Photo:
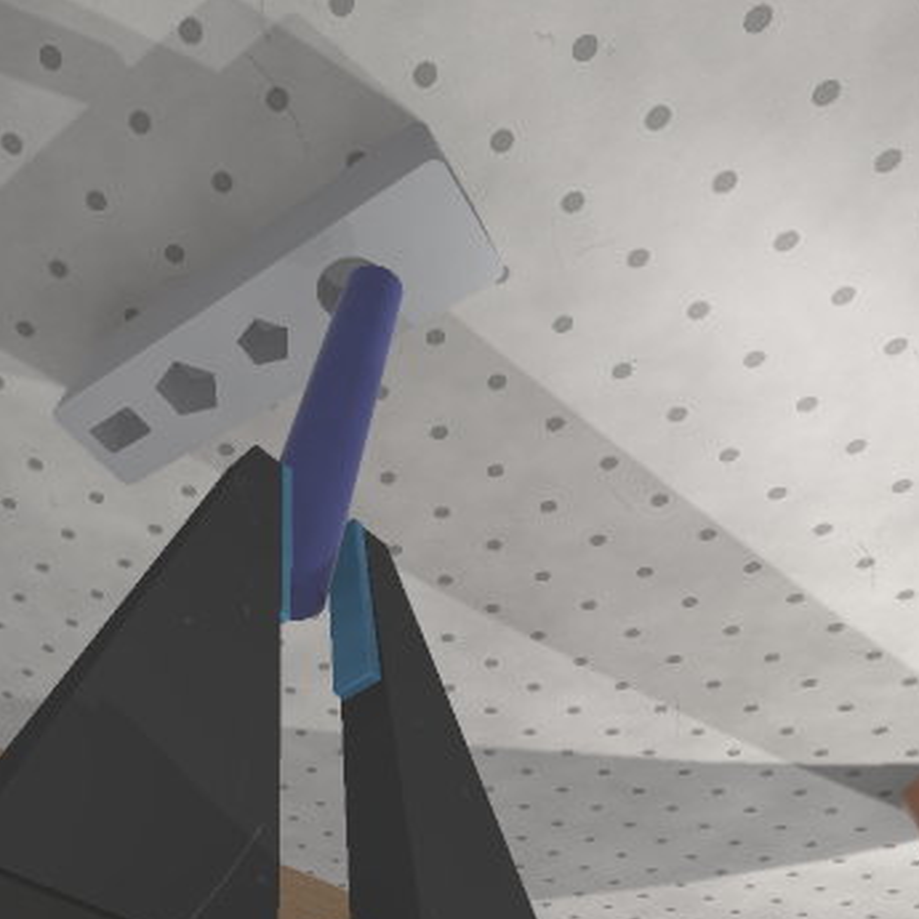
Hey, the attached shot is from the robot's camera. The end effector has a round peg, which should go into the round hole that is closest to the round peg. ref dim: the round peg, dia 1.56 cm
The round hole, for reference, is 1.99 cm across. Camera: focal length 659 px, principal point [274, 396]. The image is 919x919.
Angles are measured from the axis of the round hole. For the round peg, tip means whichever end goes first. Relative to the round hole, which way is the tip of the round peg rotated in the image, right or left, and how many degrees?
Right, 12 degrees
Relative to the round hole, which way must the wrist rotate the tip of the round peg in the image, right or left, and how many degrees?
Left, 12 degrees
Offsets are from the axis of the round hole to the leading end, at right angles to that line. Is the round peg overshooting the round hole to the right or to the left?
right
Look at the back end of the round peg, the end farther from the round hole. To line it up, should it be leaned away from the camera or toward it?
Toward it
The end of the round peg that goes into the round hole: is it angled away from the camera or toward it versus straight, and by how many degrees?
Toward the camera, 8°
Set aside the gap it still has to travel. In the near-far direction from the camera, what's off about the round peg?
It's too near the camera.
